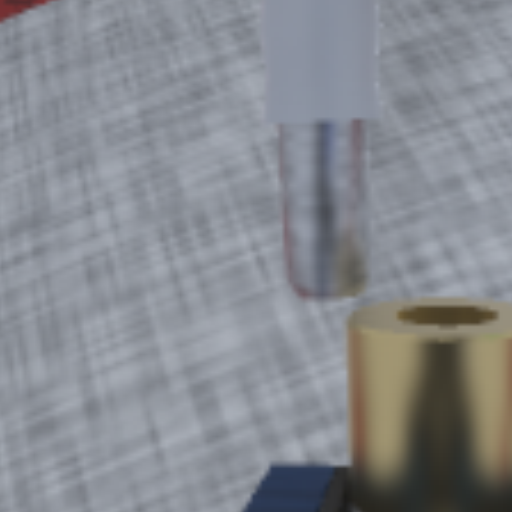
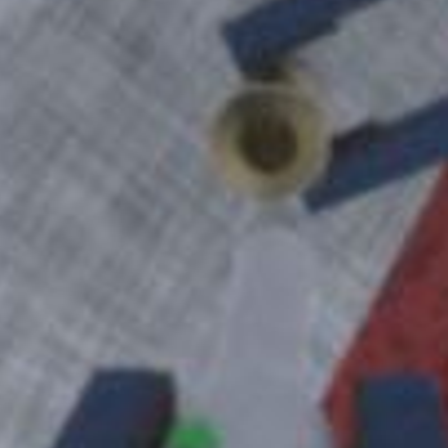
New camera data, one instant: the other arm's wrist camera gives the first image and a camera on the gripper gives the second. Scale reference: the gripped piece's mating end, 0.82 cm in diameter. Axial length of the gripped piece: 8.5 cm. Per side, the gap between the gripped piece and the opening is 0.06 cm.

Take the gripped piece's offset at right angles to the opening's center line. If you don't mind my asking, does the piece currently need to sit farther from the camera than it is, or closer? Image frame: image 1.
closer
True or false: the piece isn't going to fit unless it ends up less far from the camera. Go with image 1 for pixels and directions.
True
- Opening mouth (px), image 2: [267, 144]
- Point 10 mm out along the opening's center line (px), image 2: [261, 163]
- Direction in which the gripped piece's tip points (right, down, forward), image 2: [-0.02, -0.55, 0.84]
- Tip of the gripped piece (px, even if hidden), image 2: [279, 220]
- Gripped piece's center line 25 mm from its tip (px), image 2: [271, 289]
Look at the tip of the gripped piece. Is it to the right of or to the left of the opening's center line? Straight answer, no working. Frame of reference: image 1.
Left
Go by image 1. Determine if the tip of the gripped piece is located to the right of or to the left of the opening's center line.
Left
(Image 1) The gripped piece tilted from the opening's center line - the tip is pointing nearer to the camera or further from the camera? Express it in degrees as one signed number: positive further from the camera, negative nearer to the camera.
+1
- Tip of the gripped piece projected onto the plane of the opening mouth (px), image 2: [280, 217]
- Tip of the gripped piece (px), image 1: [330, 293]
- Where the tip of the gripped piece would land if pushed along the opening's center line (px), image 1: [330, 306]
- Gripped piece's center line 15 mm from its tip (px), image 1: [323, 132]
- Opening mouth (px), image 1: [446, 315]
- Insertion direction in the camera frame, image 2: [0.01, -0.52, 0.85]
